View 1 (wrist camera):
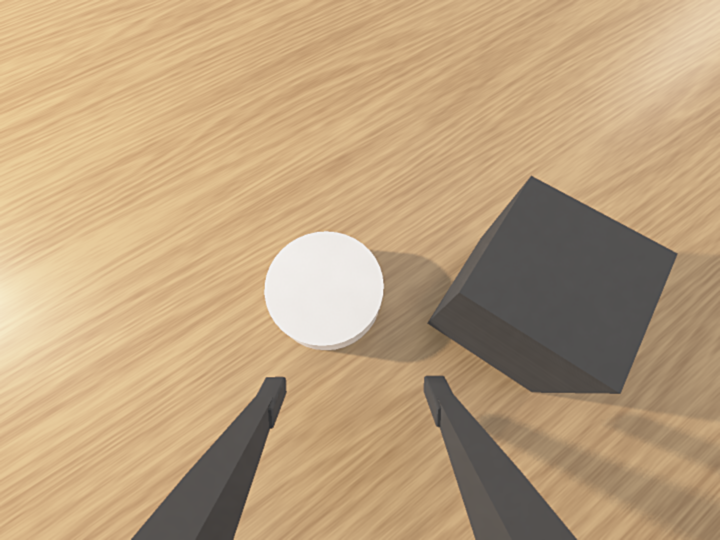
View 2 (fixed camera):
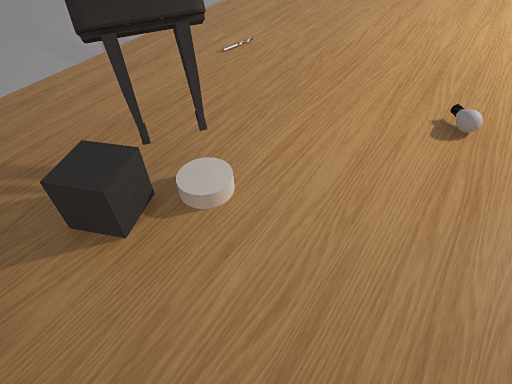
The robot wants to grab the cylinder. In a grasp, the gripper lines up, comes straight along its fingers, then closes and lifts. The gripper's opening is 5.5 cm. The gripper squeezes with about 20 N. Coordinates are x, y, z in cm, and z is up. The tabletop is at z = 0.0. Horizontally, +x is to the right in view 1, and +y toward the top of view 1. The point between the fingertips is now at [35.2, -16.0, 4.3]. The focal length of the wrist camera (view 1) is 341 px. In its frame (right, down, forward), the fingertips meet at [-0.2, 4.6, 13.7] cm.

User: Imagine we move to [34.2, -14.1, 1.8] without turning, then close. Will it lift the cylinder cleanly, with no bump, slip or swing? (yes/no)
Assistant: no

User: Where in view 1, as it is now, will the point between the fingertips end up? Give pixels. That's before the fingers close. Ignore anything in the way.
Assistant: [335, 344]
